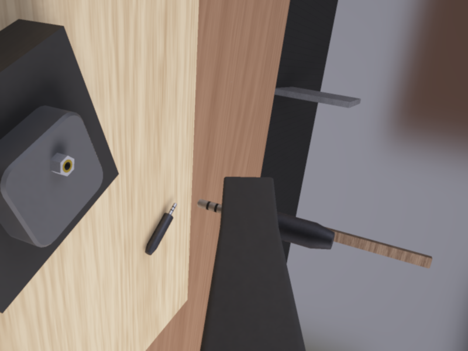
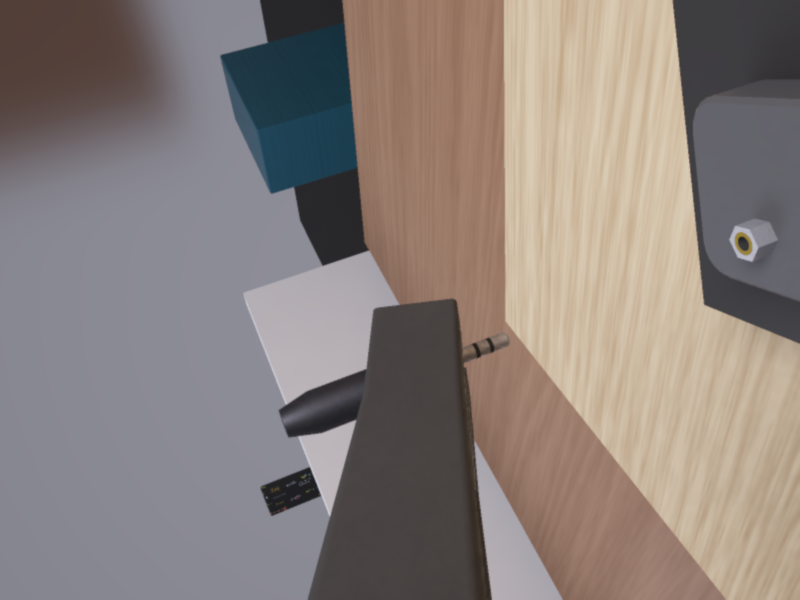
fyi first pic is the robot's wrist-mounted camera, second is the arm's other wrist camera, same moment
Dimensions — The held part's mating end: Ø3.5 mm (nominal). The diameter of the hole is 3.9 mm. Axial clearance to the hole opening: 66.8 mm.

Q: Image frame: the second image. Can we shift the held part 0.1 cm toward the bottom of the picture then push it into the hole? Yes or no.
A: No. That move goes the wrong way. Shift the held part 0.1 cm toward the top of the picture. Then guide it straight in.
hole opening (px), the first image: (67, 166)
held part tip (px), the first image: (198, 202)
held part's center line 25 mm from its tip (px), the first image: (257, 219)
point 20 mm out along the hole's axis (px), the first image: (103, 176)
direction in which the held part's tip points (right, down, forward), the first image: [-0.91, -0.23, 0.34]
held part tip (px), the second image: (507, 338)
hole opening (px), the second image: (743, 243)
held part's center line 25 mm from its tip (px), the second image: (407, 376)
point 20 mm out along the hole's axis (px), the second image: (676, 269)
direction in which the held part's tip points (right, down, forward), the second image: [0.92, -0.33, 0.23]
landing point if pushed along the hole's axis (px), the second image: (745, 248)
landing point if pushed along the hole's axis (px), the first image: (66, 164)
